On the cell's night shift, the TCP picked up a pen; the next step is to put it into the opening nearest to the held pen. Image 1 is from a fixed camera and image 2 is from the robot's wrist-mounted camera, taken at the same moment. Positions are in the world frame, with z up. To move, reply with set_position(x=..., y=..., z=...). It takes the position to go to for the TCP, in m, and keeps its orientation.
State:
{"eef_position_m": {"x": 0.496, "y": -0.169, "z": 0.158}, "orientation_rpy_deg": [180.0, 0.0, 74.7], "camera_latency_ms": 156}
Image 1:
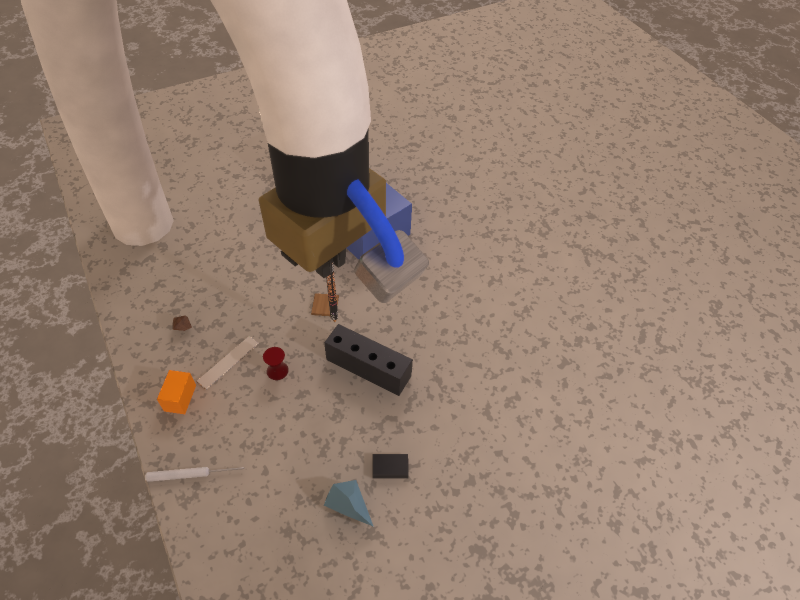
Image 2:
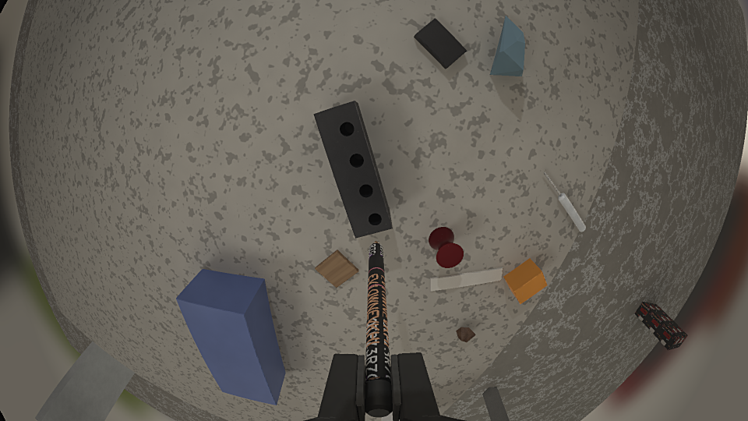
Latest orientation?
[180.0, 0.0, 74.7]

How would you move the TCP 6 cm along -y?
set_position(x=0.496, y=-0.229, z=0.158)
